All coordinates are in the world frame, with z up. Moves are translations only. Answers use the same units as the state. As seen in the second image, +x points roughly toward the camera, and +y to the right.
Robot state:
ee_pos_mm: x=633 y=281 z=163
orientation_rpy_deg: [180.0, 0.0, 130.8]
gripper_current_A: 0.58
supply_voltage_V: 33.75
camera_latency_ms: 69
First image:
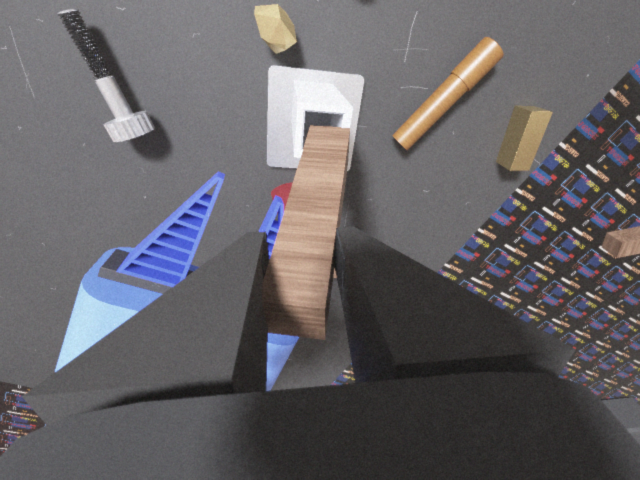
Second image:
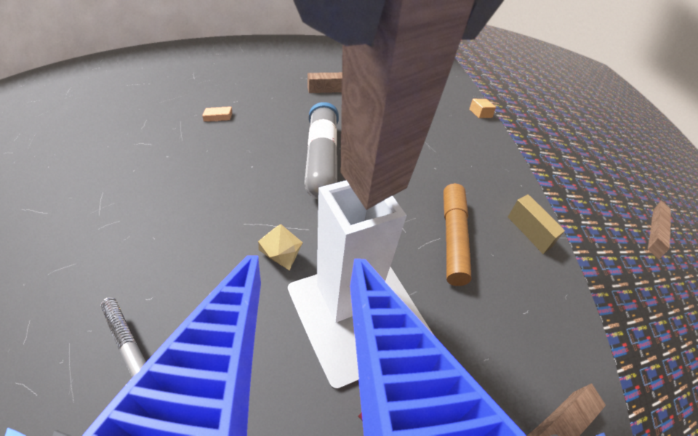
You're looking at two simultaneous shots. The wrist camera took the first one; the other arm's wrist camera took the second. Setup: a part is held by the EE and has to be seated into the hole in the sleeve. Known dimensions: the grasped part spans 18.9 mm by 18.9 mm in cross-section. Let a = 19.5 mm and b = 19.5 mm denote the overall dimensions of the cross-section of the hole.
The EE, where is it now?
x=633 y=281 z=163
